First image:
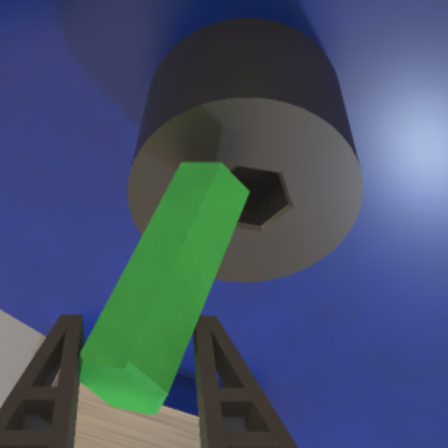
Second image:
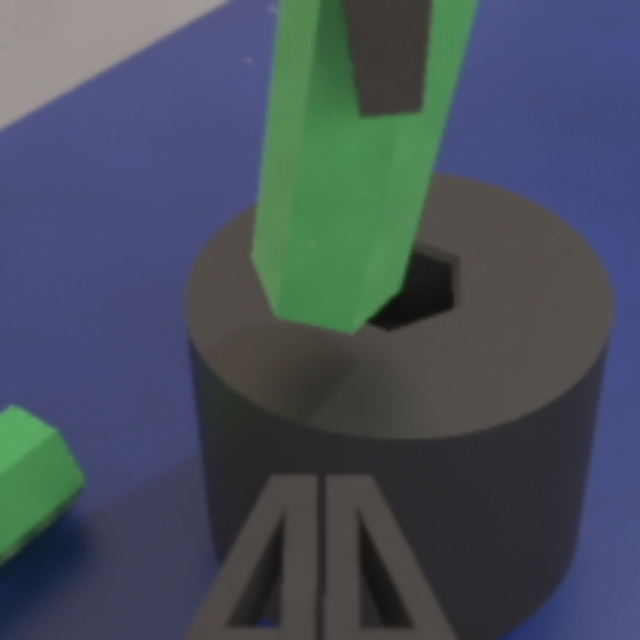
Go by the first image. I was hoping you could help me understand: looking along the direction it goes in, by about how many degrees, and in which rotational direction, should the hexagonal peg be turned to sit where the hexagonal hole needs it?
24° clockwise
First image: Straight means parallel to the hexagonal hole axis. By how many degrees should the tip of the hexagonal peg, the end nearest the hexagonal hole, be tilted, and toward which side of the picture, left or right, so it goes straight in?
16° to the left
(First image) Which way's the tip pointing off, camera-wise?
Toward the camera.
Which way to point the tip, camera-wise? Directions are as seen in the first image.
Away from the camera.
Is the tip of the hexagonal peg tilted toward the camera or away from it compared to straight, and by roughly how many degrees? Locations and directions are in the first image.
Toward the camera, 6°
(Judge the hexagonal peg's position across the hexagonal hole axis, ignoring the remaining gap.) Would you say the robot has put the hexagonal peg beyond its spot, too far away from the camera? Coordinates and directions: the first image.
No
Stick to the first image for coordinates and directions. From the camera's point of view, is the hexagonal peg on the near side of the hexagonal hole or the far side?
The near side.
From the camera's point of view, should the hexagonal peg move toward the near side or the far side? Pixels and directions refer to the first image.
Toward the far side.
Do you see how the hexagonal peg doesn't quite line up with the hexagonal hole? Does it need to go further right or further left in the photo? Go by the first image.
It needs to go further right.
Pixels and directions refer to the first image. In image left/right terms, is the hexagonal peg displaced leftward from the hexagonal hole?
Yes
